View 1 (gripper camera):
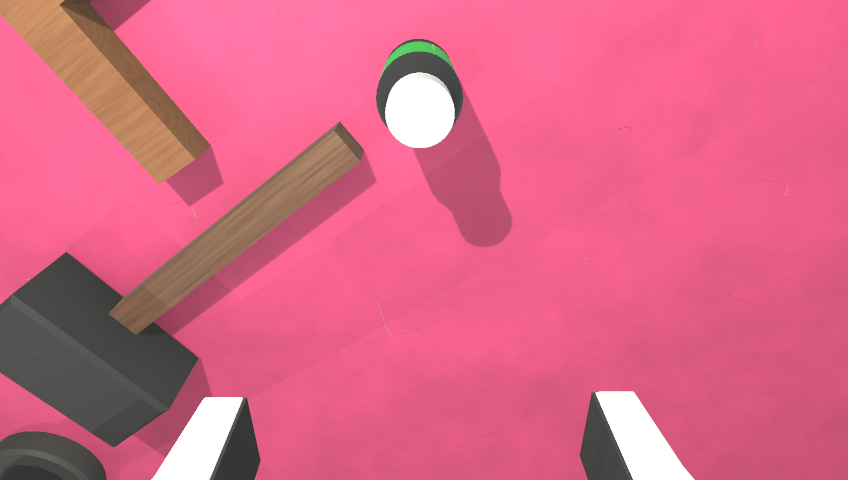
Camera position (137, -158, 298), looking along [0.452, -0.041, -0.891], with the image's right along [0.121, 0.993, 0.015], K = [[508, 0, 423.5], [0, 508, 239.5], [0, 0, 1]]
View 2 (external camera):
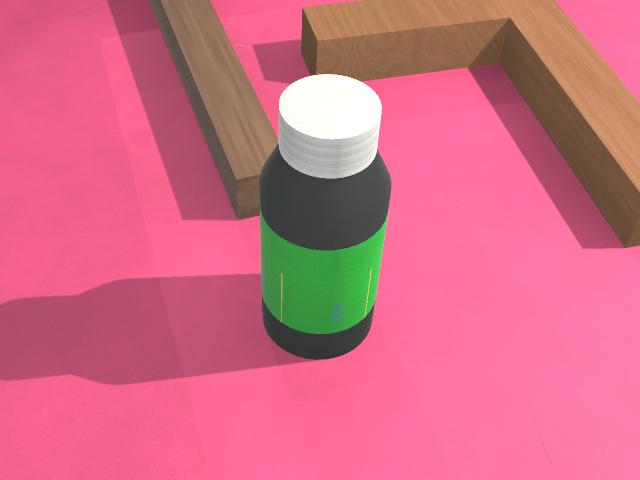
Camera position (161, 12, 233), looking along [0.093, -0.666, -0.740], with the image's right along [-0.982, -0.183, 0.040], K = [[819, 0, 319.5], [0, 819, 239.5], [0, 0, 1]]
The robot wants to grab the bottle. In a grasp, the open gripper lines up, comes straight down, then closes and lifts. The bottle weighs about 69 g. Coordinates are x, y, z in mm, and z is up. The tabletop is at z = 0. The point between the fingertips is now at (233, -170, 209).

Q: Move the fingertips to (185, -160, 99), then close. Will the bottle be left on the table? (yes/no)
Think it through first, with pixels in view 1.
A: Open fingertips: (325, 119) and (529, 117)
Their height above the table: 99 mm
Way in: clear.
Between the pads: nothing. They close 6 mm short of it.
Answer: yes

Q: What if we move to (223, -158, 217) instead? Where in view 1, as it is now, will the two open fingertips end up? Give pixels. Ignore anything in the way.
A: (284, 421) and (649, 416)

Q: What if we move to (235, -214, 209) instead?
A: (81, 455) and (406, 450)

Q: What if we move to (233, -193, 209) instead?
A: (161, 439) and (490, 434)

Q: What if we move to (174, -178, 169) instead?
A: (204, 149) and (512, 146)

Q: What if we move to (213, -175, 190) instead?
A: (236, 319) and (544, 315)

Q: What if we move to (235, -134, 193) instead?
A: (401, 377) and (697, 373)
